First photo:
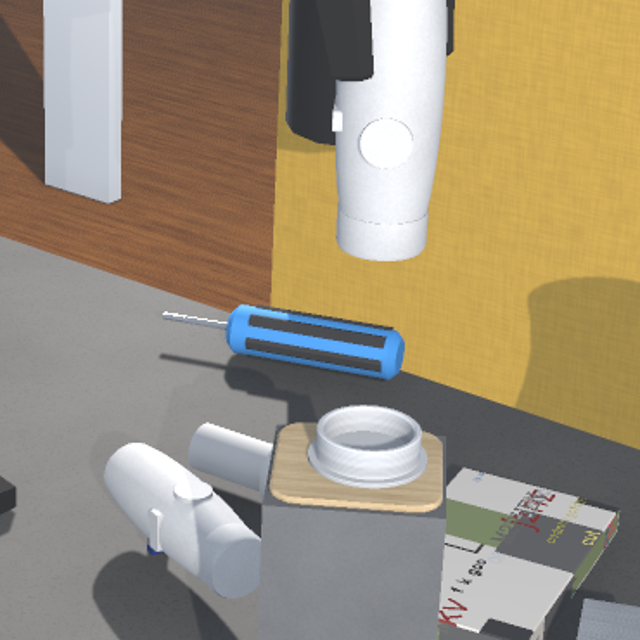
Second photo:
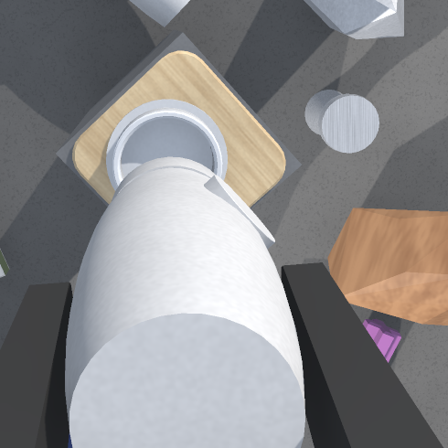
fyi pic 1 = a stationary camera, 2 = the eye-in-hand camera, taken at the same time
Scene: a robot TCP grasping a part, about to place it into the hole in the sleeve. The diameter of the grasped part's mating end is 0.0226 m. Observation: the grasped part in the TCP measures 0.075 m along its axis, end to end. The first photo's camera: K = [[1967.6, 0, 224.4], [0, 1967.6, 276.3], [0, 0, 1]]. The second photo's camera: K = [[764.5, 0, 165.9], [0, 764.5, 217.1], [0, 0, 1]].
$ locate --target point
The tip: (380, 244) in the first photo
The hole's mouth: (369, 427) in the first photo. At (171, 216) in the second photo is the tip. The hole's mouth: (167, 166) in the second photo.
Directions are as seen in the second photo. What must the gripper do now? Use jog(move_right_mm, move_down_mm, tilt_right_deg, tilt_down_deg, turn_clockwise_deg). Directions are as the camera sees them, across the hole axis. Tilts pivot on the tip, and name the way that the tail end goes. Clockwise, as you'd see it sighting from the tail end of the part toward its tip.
jog(0.0, 0.0, 0, 0, 0)
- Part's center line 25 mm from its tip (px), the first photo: (386, 150)
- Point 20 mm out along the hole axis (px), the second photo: (168, 182)
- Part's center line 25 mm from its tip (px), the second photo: (174, 257)
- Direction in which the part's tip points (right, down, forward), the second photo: [-0.01, -0.24, 0.97]
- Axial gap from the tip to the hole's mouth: 51.6 mm
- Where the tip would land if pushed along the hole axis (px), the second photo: (167, 166)
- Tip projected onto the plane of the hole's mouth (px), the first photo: (369, 427)
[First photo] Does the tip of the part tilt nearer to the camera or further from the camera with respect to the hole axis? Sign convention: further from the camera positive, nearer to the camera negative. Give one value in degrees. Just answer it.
0
